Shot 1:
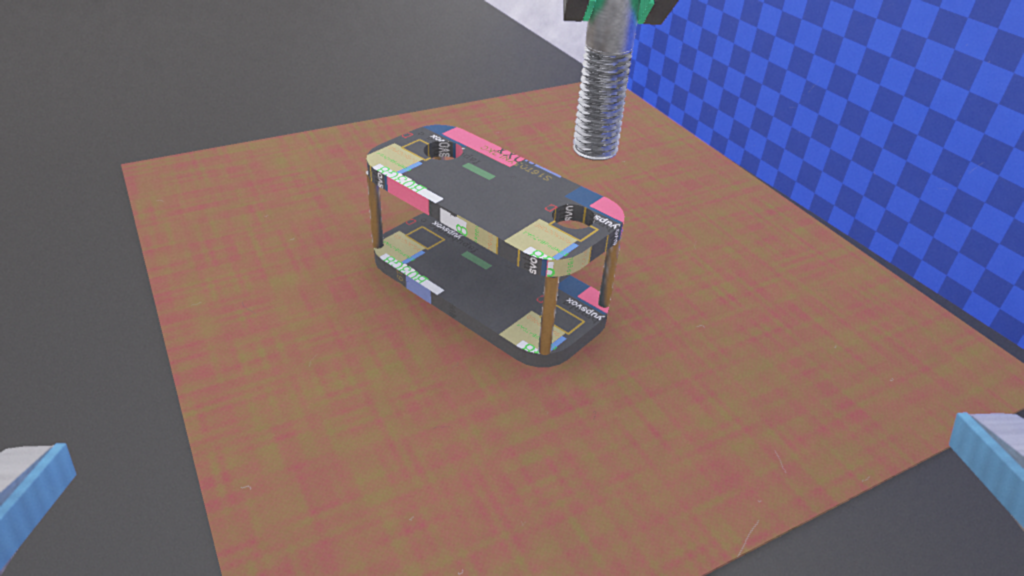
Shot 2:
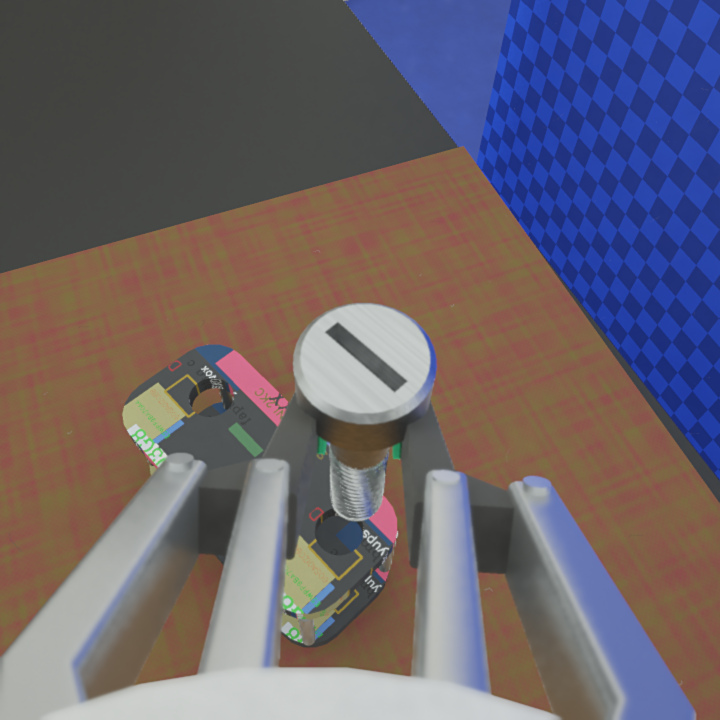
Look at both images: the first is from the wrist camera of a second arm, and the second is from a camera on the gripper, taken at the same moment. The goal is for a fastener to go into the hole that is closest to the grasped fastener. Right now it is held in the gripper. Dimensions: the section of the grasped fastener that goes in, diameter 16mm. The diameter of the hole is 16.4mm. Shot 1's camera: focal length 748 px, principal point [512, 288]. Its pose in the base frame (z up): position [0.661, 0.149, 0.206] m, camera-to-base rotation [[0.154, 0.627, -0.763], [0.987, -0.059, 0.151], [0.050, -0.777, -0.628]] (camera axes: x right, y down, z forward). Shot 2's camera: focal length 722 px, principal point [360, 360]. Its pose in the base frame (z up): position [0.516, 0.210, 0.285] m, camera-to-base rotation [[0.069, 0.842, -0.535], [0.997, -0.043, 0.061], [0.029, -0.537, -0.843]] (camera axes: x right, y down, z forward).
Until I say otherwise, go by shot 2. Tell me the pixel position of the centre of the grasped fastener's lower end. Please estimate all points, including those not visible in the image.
[356, 497]
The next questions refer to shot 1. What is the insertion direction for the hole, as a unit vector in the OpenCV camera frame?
[-0.05, 0.78, 0.63]
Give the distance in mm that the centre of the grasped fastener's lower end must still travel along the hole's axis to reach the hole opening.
26.9 mm
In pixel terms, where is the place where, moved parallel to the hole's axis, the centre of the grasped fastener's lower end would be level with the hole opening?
[586, 214]
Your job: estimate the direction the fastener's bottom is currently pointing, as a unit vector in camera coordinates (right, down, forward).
[-0.05, 0.78, 0.63]
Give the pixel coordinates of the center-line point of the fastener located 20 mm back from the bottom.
[602, 97]
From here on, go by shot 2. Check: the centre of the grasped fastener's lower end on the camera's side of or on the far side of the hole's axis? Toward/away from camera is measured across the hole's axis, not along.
far side
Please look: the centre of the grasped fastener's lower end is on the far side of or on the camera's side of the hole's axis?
far side
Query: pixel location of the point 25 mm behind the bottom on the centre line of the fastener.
[358, 462]
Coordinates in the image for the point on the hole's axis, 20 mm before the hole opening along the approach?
[339, 509]
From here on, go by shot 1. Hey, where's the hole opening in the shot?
[573, 216]
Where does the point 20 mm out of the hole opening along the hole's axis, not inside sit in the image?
[579, 169]
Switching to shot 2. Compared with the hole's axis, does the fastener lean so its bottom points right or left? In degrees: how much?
0.0 degrees
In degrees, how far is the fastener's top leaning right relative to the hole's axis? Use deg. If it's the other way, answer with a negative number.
0.0
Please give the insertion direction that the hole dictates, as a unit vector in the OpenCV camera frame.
[-0.03, 0.54, 0.84]
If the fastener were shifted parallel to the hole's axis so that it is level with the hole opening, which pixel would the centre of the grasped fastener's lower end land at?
[354, 527]
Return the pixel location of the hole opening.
[339, 530]
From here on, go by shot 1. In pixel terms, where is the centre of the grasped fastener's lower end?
[594, 150]
